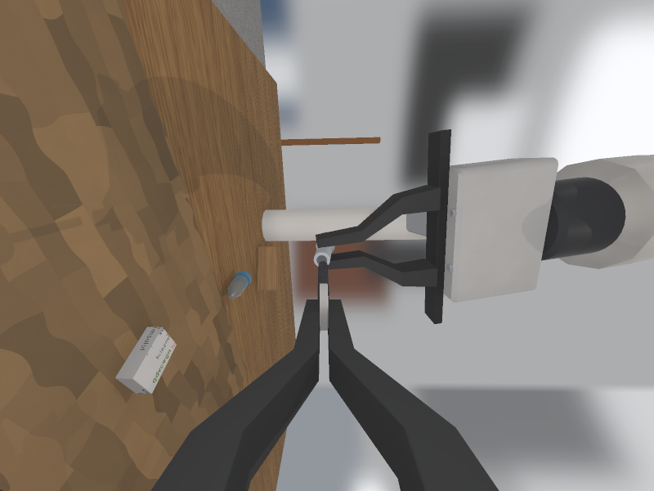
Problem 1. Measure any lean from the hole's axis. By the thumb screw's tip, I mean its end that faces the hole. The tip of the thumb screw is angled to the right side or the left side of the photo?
It is angled to the left side.
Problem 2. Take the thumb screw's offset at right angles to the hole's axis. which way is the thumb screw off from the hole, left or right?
right
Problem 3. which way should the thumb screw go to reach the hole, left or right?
left
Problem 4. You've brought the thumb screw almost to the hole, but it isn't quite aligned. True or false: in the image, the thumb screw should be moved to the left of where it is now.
True
